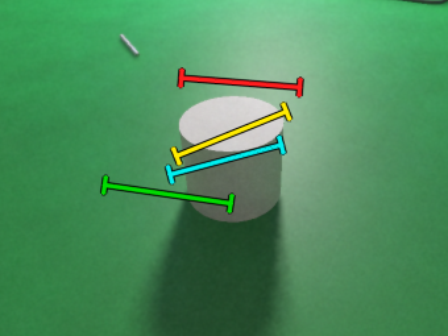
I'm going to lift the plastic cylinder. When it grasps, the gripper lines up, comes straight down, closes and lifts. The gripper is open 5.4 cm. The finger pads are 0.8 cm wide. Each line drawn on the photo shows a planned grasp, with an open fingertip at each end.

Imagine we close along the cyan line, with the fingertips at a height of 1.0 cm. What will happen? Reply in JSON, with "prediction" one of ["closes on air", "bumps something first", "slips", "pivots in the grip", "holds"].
{"prediction": "holds"}
